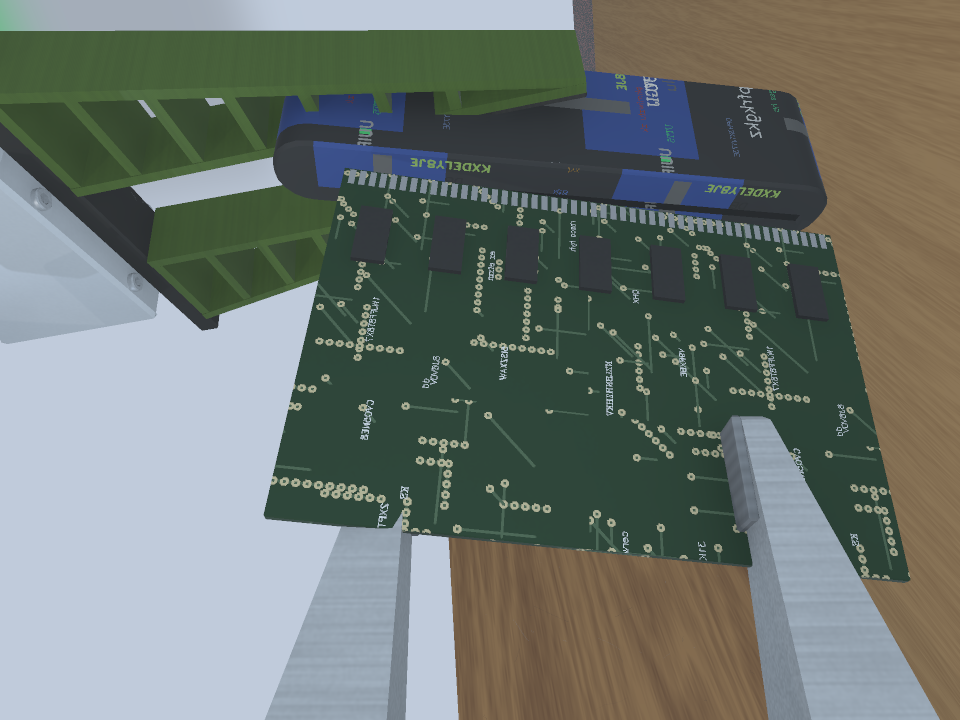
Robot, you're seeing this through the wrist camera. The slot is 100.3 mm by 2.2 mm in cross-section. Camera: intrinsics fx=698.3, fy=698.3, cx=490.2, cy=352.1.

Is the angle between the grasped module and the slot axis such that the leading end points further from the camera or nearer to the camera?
further

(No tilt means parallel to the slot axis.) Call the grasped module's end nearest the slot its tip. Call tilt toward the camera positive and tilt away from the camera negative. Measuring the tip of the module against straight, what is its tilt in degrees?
-3°

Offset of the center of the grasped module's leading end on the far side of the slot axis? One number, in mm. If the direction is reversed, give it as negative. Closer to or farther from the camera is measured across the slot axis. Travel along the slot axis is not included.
-10.7

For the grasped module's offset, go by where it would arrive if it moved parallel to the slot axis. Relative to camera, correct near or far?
Far

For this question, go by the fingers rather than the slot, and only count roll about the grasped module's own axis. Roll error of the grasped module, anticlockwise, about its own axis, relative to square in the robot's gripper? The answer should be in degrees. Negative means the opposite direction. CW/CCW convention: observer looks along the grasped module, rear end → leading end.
-9

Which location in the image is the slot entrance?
(585, 201)

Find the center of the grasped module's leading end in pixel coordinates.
(593, 204)

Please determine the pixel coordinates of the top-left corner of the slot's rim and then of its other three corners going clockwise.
(367, 179), (791, 216), (787, 222), (367, 186)

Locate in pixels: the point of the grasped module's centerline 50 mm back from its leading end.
(596, 431)

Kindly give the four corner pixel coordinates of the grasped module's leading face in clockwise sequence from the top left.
(358, 168), (818, 232), (813, 237), (358, 174)

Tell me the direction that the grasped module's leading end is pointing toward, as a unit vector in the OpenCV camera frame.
[0.06, -0.86, 0.51]

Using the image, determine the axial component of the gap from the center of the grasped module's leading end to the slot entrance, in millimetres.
9.9 mm

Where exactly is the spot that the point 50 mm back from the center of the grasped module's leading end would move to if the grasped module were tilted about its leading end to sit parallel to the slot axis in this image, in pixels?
(614, 435)

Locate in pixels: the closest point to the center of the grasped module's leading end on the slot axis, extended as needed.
(588, 237)

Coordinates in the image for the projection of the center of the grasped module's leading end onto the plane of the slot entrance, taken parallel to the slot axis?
(589, 167)
